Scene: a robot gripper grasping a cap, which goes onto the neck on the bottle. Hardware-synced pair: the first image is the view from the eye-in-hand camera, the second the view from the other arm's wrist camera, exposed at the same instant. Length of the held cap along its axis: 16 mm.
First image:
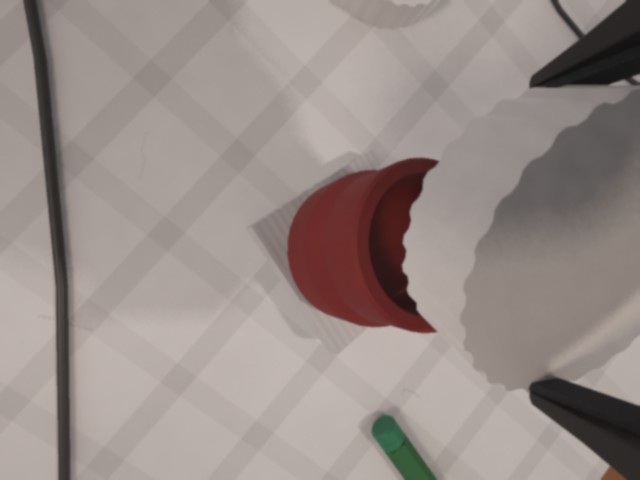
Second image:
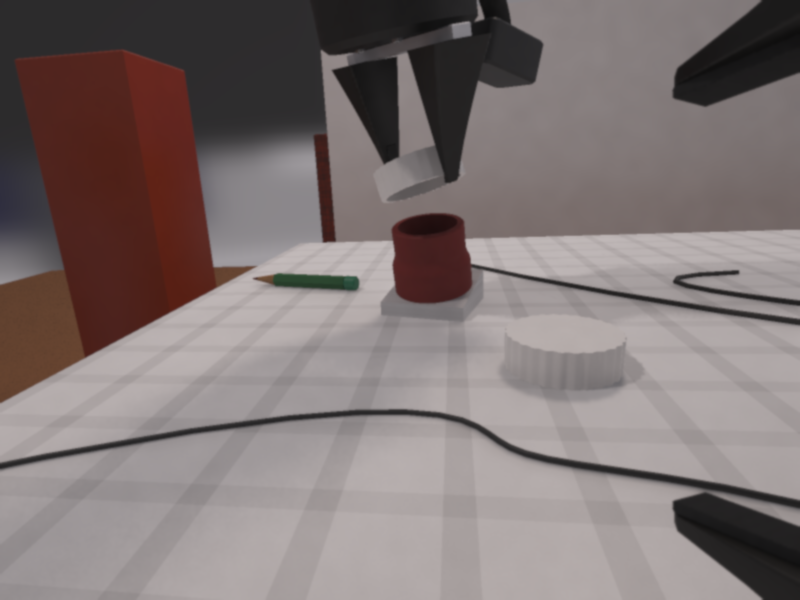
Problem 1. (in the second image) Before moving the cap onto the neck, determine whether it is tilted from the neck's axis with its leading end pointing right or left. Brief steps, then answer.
Leading end at (423, 188)
10 mm back along its center line: (417, 170)
If it were straight, that would be at (421, 170)
The difference has a component of 3.7 px left
At about 1.79 px/mm, that's 3.7 / 1.79 = 2.1 mm
Its back end leans asin(2.1 / 10) = 12° that way, so its leading end points right
So: Right
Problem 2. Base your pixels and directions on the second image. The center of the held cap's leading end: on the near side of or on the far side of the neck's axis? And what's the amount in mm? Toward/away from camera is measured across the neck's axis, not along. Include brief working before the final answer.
The second image: leading end at (423, 188), neck at (427, 224)
The first image: leading end at (519, 228), neck at (431, 244)
Let g be the gap along the axis, d the offset away from the second image's camera, and s the offset to the right in the second image
s ≈ -0.3 mm
In the second image it looks 20.4 mm out along the axis: 0.95 g + 0.32 d = 20.4
In the first image it looks -1.9 mm across the axis (down is positive): 0.77 d - 0.64 s = -1.9
Solving: g = 22.4 mm, d = -2.7 mm
So: 2.7 mm to the near side
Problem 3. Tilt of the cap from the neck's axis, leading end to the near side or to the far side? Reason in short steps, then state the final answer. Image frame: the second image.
If it were straight, the cap would be seen about 75° from end-on
It's seen about 98° from end-on
Its back end leans 98 - 75 = 23° to the far side, so its leading end points to the near side
So: Near side
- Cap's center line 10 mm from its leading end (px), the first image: (567, 249)
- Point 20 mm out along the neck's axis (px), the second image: (424, 191)
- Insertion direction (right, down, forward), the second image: [0.13, 0.88, 0.46]
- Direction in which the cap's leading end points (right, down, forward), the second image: [0.31, 0.95, 0.05]
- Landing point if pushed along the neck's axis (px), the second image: (427, 225)
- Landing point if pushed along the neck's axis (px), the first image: (437, 236)
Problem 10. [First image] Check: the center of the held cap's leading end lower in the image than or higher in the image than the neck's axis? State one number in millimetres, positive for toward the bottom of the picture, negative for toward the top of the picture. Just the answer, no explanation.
-1.8
